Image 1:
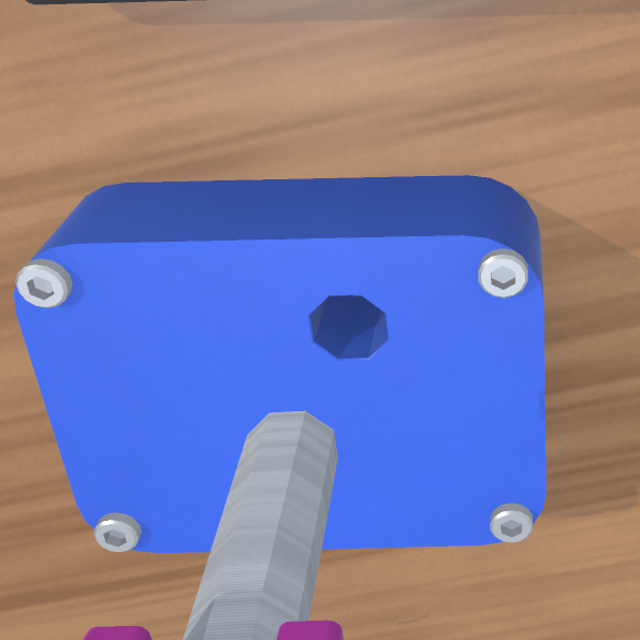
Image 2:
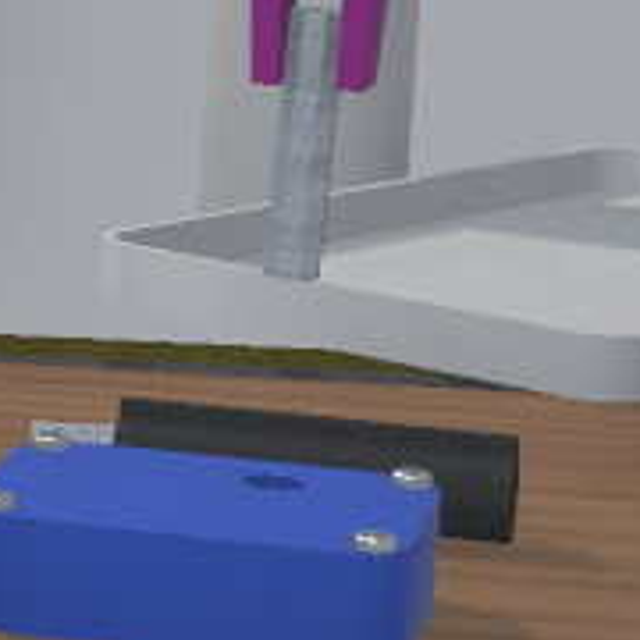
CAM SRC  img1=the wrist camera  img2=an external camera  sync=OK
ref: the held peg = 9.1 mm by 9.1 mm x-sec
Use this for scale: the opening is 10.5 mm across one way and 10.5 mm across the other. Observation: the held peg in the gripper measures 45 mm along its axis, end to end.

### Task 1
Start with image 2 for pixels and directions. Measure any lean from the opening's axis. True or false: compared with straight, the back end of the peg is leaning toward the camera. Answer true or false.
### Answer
false

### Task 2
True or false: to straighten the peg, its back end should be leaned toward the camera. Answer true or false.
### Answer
true

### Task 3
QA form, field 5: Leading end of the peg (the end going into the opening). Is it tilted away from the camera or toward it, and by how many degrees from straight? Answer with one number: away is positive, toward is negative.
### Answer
-2°

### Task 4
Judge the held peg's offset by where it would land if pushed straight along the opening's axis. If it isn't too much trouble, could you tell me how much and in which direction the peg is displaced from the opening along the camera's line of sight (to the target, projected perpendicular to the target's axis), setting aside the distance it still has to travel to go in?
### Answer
7.1 mm away from the camera

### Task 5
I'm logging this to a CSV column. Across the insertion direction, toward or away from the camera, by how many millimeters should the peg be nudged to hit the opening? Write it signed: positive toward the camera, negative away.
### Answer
7.1

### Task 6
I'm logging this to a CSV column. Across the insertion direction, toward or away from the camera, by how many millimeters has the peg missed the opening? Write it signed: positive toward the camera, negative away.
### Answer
-7.1

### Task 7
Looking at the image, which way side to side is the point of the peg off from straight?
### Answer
Left

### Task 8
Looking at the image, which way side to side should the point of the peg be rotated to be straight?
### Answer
Right

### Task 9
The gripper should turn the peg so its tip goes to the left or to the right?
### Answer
So the tip goes to the right.
